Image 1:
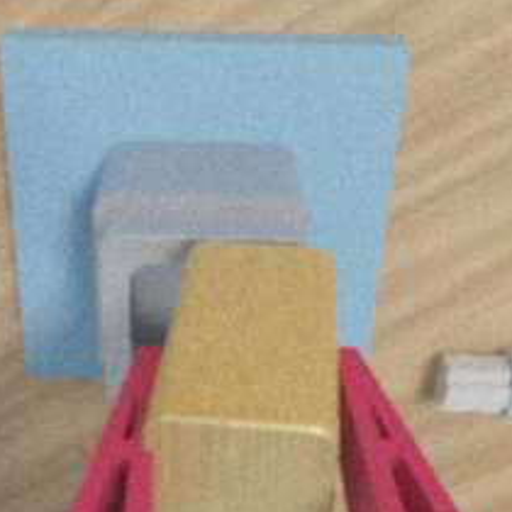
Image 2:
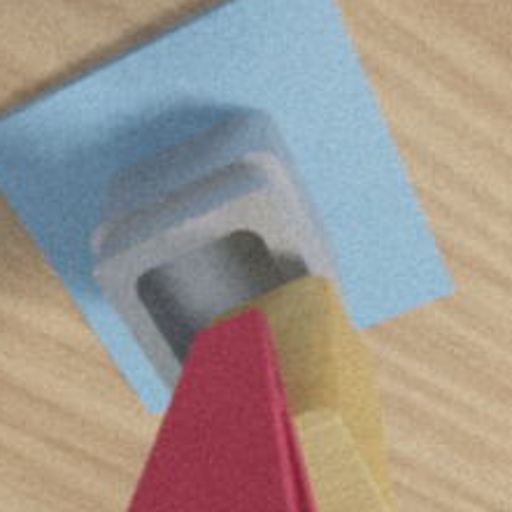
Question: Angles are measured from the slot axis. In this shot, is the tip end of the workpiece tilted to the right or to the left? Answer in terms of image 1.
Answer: It's tilted to the right.
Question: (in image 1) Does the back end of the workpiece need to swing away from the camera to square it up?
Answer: No
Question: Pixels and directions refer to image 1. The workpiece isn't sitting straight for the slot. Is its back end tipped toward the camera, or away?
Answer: Away
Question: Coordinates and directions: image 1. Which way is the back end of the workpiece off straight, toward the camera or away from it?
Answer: Away from the camera, by 2°.
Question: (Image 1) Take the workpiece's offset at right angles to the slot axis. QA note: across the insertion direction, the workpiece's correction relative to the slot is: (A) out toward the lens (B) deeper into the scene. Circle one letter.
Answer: B
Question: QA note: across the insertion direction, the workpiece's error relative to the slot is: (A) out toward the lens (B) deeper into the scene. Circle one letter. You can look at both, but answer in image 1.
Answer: A
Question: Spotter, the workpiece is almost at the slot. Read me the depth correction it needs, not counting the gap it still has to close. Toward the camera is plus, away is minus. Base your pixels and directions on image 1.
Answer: -8.1 mm
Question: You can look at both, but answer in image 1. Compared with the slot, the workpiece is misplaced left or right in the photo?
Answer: Right
